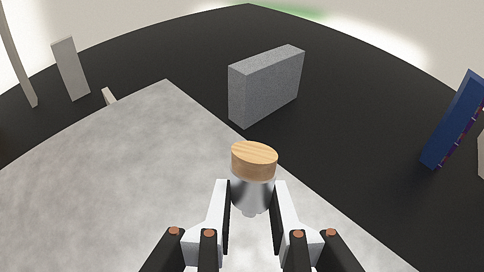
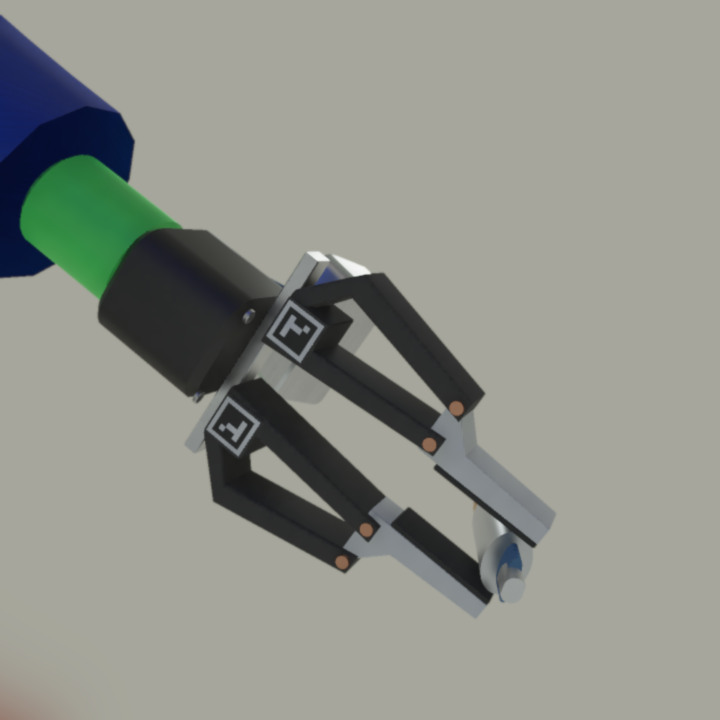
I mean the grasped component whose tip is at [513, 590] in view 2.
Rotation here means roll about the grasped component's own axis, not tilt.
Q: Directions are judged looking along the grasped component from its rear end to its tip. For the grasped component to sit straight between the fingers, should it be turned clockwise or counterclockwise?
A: counterclockwise

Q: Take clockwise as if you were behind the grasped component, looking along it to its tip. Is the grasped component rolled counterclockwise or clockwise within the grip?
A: clockwise
